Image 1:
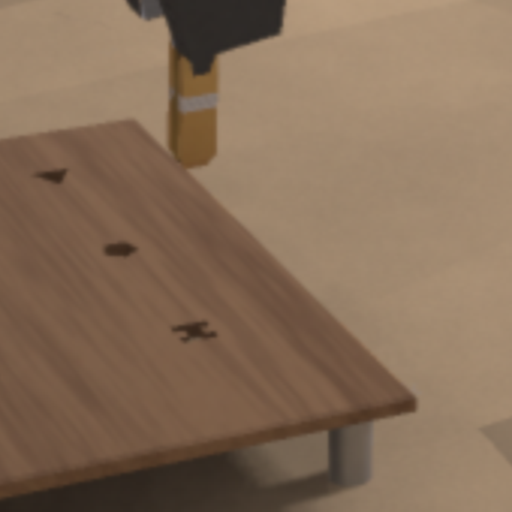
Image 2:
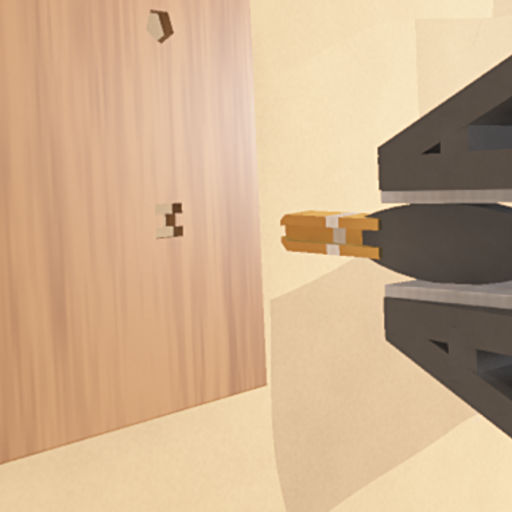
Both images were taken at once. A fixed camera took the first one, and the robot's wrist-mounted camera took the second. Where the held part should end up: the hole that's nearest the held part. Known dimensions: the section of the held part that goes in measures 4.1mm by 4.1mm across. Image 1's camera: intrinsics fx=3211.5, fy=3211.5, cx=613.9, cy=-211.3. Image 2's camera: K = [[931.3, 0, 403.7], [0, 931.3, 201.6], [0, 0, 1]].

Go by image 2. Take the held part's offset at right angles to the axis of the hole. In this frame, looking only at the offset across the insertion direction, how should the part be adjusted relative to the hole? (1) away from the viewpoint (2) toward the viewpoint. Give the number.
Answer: 1
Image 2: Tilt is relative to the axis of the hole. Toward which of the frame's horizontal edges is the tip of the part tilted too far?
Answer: Toward the top edge
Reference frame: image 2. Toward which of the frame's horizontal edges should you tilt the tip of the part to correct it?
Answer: Toward the bottom edge
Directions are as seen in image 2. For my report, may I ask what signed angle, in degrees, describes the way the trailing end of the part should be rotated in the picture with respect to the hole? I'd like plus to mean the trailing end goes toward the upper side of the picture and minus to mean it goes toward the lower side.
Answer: +3°
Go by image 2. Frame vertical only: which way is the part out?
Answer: Toward the bottom
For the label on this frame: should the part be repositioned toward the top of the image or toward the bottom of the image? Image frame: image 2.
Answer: Top
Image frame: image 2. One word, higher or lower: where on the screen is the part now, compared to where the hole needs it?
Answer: lower
